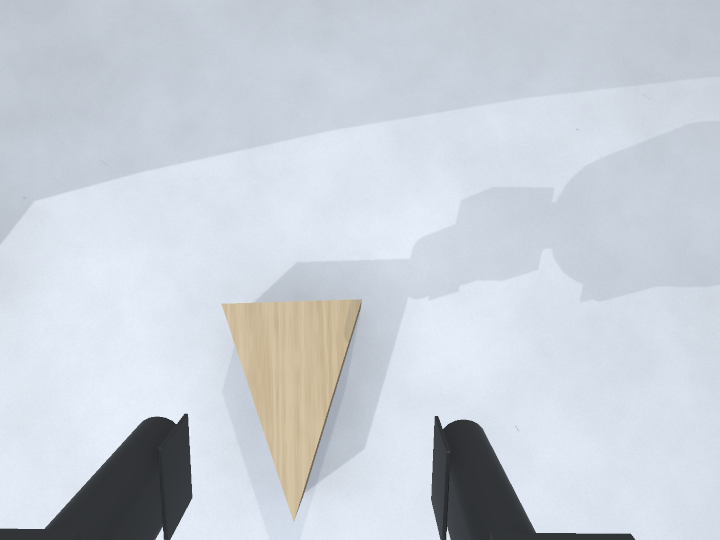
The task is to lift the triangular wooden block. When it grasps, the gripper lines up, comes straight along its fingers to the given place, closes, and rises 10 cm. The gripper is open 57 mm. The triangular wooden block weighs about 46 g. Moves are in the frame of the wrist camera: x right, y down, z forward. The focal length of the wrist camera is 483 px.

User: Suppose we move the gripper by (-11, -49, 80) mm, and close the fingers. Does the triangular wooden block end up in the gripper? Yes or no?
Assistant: No

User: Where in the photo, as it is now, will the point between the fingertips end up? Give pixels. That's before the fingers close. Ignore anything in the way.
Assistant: (303, 257)

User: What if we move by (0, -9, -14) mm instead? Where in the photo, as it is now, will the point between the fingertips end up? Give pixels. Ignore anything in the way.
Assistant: (305, 438)

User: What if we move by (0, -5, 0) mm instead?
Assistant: (311, 437)
